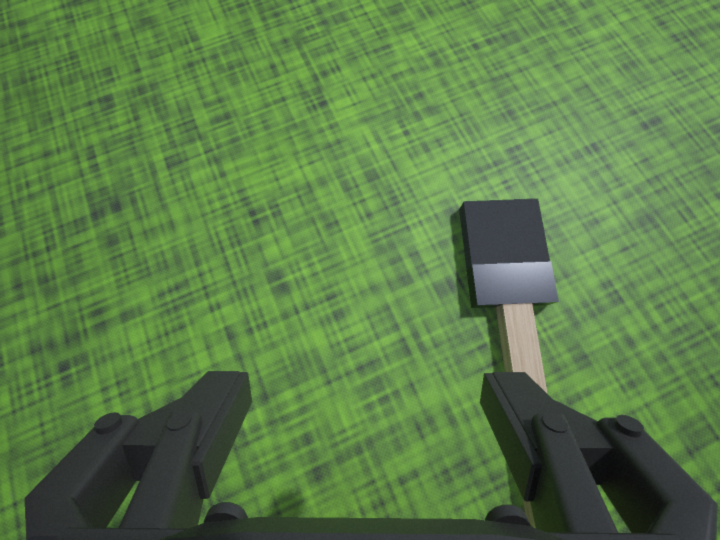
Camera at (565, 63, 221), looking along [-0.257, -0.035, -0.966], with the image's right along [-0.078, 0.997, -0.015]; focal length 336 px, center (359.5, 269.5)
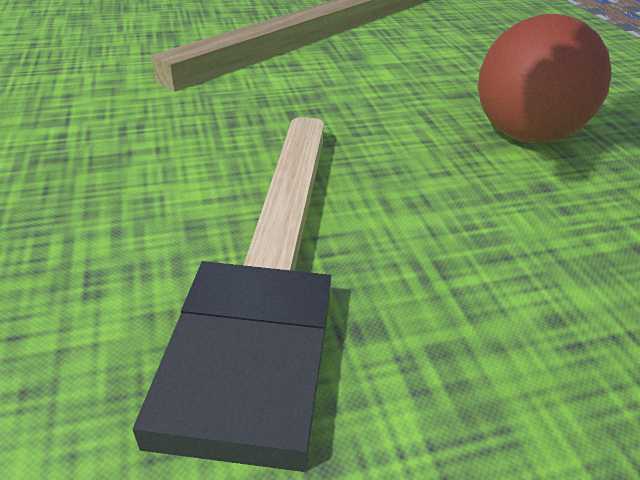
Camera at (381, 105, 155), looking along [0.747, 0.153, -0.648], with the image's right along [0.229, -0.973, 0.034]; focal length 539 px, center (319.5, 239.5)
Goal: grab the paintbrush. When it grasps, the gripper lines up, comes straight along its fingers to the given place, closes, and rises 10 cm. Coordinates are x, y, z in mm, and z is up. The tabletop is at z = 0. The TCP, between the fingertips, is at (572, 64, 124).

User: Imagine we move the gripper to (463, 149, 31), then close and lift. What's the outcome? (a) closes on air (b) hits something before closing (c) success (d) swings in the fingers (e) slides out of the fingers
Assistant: a
